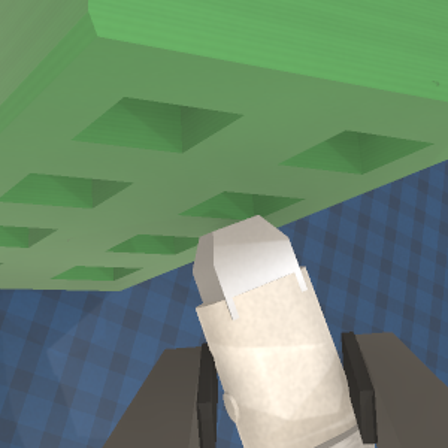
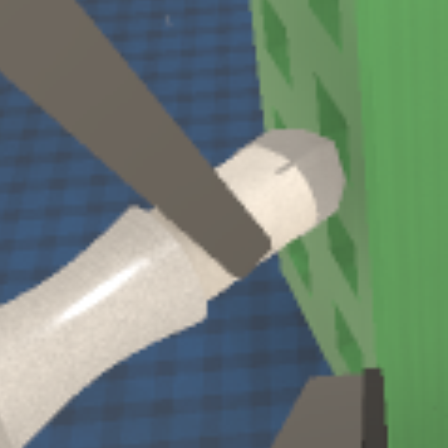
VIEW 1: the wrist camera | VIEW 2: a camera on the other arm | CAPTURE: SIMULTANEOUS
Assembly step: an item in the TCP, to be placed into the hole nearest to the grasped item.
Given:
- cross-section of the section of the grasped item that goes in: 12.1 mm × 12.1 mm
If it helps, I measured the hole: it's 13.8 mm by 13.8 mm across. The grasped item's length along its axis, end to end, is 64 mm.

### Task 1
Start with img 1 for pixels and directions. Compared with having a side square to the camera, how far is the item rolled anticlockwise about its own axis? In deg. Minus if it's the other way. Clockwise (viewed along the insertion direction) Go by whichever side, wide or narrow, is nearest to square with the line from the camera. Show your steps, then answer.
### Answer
Across its tip, its midline runs from (206, 234) to (250, 217)
Square to the camera, that would run from (205, 234) to (252, 217)
So it's rolled about 18° clockwise
=> -18
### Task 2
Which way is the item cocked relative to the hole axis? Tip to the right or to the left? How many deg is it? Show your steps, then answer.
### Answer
Tip at (228, 226)
30 mm back along its center line: (299, 422)
If it were straight, that would be at (242, 440)
The difference has a component of 58.9 px to the right
At about 7.07 px/mm, that's 58.9 / 7.07 = 8.3 mm
Its tail end leans asin(8.3 / 30) = 16° that way, so its tip points to the left
=> 16° left
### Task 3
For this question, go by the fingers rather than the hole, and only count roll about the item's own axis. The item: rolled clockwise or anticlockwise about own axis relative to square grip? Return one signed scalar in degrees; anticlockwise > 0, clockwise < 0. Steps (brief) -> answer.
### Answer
Across its tip, its midline runs from (206, 234) to (250, 217)
Square in the fingers, that would run from (205, 234) to (252, 217)
So it's rolled about 20° clockwise
=> -20
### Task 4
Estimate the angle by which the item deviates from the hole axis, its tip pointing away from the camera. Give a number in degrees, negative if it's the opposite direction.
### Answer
-12
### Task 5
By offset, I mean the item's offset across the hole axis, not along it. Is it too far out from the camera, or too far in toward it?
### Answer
Too far out from the camera, 3.9 mm.
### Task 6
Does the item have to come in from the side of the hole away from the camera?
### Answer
Yes
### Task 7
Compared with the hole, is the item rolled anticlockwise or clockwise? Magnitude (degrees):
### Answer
16° anticlockwise
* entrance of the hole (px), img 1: (240, 207)
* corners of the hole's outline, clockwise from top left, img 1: (176, 215), (224, 191), (305, 198), (254, 220)
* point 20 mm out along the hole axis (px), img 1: (250, 348)
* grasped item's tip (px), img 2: (325, 154)
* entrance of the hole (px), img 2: (332, 129)
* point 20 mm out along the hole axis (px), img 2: (215, 166)
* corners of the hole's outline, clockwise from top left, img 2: (314, 72), (347, 121), (351, 187), (320, 136)
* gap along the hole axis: 1.8 mm
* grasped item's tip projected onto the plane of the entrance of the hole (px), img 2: (335, 151)
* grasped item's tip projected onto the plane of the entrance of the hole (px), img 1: (227, 214)
